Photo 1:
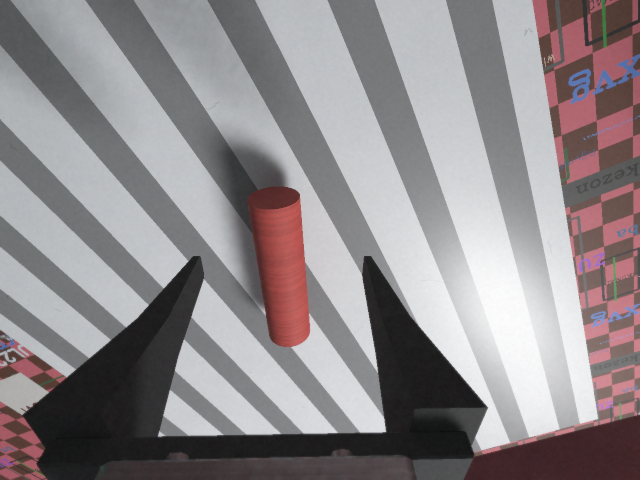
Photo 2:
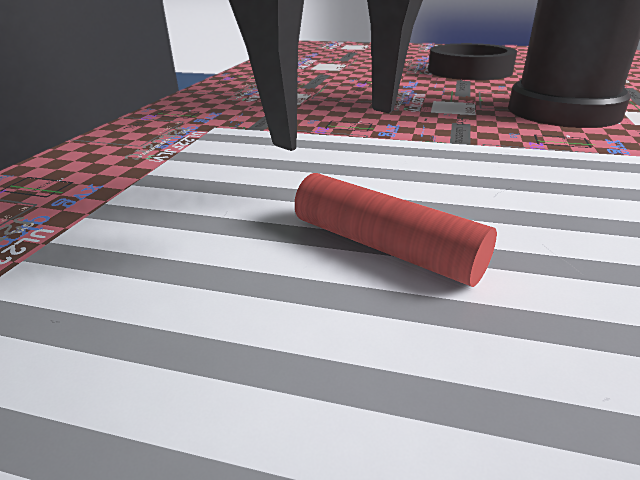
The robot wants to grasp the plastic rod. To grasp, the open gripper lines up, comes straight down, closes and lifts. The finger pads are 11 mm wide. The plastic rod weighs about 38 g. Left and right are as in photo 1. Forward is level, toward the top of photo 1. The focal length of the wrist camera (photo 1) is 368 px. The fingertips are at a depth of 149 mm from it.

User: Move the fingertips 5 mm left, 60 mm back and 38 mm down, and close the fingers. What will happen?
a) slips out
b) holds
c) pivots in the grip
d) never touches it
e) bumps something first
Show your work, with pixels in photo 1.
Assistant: Open fingertips: (227, 310) and (340, 309)
Their height above the table: 11 mm
Way in: clear.
The fingers overlap it by 14 mm from their tips.
Width at the pads: 24 mm
Once gripped, the pads press on it head-on.
Weight: about 38 g
Center of mass: (282, 272), 28 mm horizontally from the middle of where it's gripped
The pads can hold that.
Answer: b
